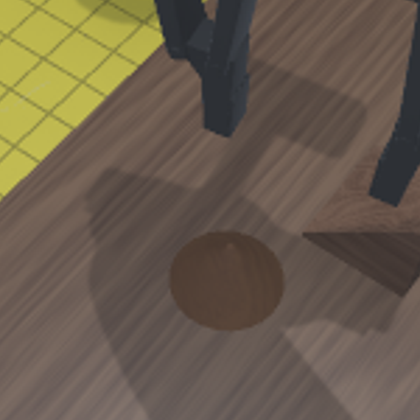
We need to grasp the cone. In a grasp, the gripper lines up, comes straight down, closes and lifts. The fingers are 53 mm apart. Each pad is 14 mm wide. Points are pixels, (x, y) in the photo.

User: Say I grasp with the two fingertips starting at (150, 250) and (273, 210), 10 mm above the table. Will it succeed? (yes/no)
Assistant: no
